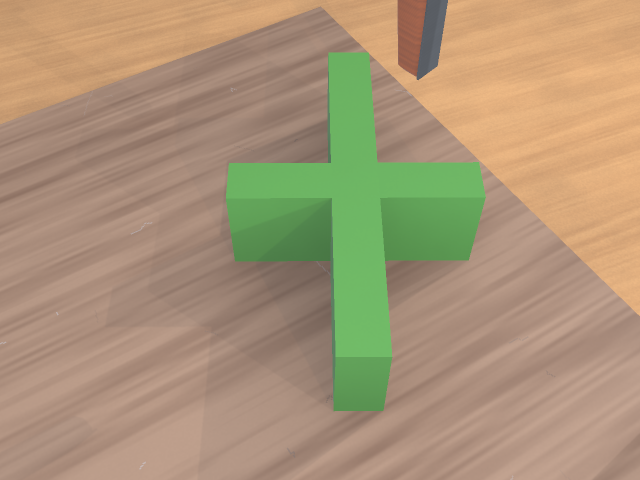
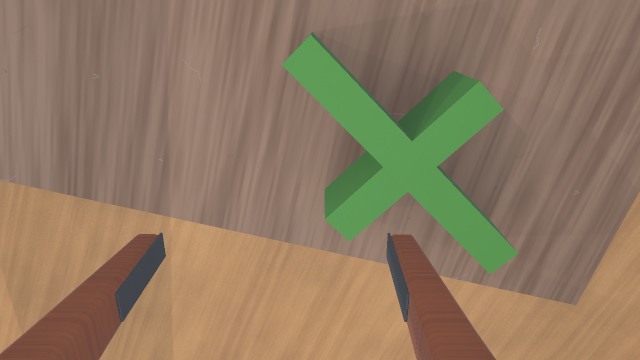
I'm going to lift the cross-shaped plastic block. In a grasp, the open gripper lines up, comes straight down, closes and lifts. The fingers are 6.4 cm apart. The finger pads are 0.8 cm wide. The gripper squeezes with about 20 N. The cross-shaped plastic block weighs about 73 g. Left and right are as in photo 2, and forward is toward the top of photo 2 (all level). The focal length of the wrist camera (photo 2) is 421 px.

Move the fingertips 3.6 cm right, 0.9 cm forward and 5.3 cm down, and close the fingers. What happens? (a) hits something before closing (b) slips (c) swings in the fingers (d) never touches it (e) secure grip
e
